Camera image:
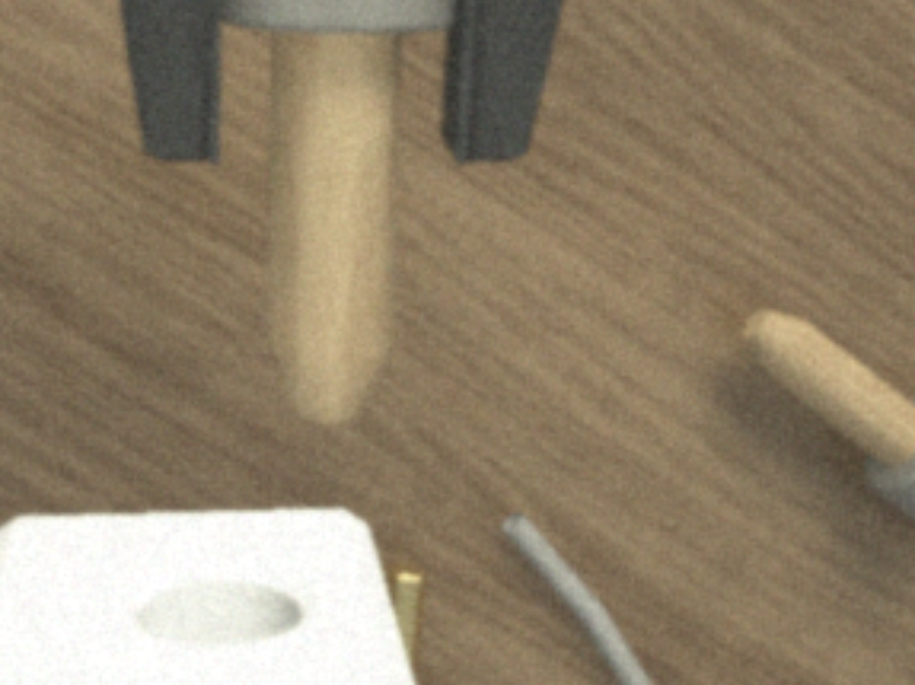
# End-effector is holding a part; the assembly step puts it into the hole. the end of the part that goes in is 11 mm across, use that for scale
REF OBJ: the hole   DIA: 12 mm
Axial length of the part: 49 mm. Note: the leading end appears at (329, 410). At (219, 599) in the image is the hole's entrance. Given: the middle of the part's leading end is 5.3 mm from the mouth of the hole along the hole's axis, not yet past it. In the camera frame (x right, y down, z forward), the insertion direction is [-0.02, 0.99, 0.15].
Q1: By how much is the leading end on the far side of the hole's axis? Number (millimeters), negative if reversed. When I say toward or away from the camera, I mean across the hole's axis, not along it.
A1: 26.1
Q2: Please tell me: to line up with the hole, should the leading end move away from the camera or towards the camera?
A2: Towards
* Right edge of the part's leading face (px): (363, 411)
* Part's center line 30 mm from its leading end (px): (335, 71)
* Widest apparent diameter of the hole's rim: 168 px
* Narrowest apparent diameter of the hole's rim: 74 px
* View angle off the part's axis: 72 deg
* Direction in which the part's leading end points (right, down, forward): [-0.02, 0.99, 0.15]
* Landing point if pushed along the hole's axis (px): (328, 468)
